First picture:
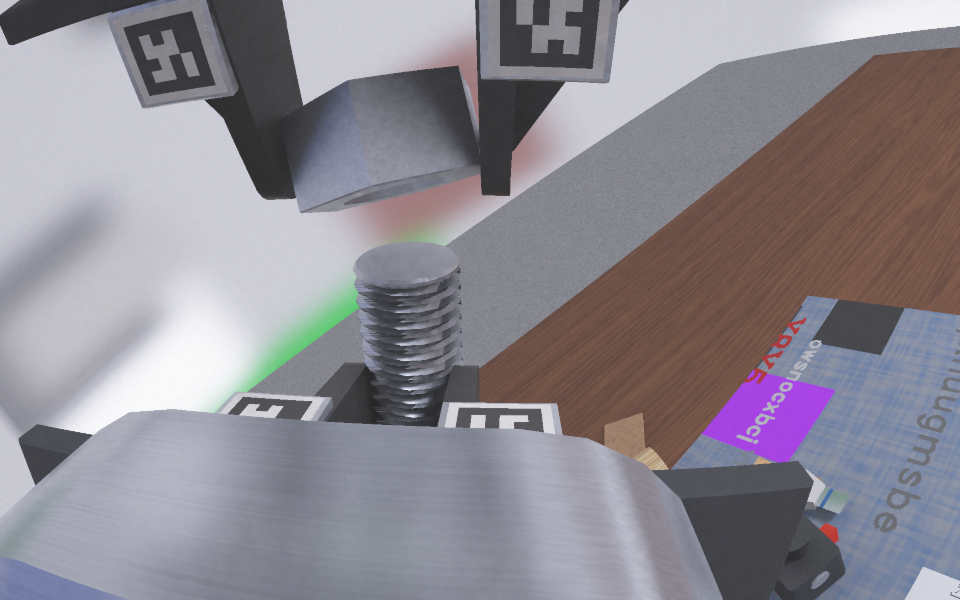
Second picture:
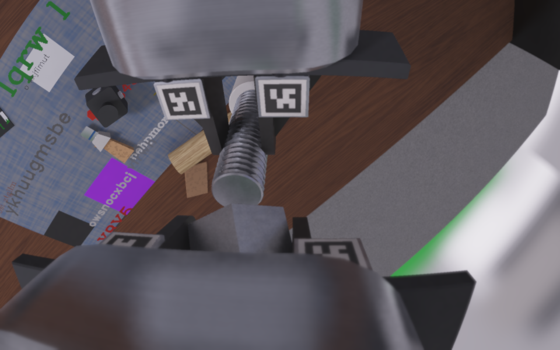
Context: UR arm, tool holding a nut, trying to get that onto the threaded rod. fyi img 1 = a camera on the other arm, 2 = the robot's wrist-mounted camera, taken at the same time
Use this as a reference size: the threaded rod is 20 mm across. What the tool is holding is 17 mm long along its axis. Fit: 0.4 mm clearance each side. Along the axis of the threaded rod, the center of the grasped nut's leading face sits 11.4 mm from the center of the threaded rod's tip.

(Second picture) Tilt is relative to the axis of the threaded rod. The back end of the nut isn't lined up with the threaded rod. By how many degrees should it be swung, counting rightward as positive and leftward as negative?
-17°
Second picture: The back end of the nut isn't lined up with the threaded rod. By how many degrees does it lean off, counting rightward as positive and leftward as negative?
+17°
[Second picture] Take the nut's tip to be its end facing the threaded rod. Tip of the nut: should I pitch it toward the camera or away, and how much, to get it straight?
Away, 14°
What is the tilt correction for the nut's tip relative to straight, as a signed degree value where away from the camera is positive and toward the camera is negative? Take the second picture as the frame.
+14°
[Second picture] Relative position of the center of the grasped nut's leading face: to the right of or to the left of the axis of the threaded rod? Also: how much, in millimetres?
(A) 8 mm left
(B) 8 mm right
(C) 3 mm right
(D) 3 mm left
C
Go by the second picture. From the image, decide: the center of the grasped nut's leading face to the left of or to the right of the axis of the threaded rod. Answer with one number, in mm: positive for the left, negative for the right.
-3
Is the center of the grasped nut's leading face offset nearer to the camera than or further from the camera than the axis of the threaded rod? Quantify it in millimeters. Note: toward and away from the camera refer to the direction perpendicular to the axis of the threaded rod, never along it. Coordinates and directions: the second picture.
5 mm further
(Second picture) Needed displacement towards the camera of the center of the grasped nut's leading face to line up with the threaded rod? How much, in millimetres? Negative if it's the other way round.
5
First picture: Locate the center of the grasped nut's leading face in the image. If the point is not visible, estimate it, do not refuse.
(399, 190)
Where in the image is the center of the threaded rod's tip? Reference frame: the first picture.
(406, 259)
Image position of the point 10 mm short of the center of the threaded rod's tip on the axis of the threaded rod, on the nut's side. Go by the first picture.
(402, 205)
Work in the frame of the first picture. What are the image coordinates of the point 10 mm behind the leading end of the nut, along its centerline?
(387, 137)
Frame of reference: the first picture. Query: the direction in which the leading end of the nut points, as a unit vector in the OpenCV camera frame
[0.23, 0.96, 0.17]
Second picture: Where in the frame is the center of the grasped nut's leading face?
(238, 226)
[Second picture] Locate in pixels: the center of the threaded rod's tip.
(236, 193)
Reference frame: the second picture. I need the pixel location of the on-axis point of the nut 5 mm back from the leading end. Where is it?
(240, 239)
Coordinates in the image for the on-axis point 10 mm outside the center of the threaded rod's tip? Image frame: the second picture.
(233, 214)
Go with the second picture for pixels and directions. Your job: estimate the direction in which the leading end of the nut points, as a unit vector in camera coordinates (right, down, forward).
[-0.22, -0.84, 0.50]
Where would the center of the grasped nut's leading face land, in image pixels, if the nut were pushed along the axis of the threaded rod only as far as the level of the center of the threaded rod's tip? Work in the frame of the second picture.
(242, 203)
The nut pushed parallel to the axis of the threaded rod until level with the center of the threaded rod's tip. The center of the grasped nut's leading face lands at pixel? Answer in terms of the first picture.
(403, 249)
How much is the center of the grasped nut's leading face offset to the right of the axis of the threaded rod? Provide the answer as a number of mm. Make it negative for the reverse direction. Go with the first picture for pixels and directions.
0
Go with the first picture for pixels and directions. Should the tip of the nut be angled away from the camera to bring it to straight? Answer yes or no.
yes
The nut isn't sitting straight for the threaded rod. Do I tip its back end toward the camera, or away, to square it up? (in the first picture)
Toward
